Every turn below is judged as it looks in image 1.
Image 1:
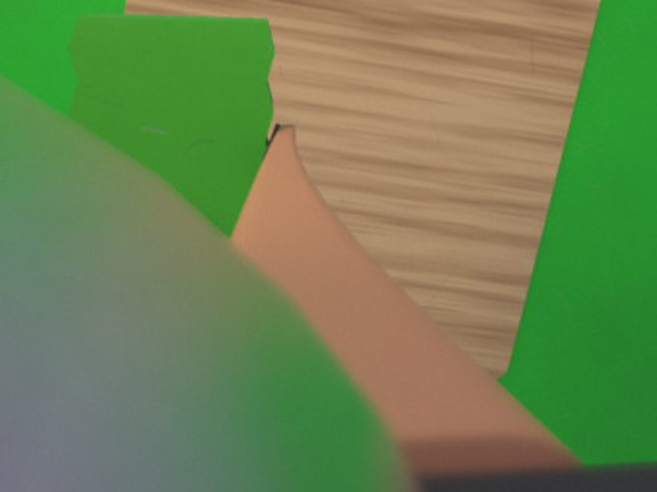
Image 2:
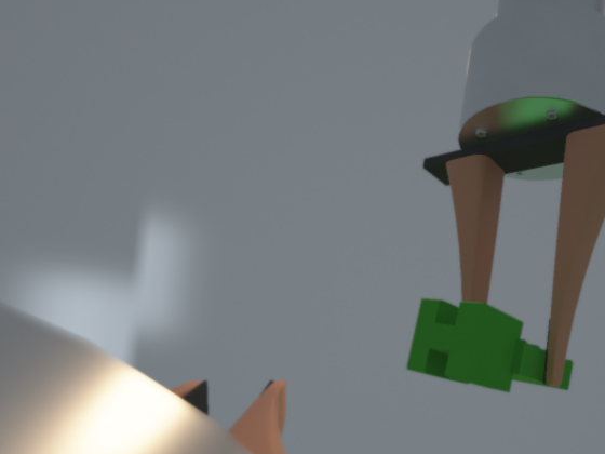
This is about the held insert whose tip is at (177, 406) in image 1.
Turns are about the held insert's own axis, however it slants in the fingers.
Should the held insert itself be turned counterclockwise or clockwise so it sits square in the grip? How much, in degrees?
6° clockwise
